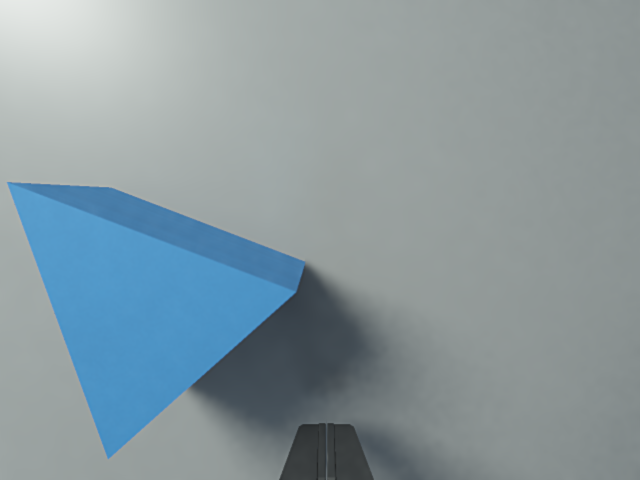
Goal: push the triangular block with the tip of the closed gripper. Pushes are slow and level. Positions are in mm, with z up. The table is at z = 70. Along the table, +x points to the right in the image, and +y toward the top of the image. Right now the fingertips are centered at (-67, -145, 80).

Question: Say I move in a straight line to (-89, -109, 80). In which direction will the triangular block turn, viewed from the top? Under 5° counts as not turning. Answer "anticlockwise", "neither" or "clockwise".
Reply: anticlockwise
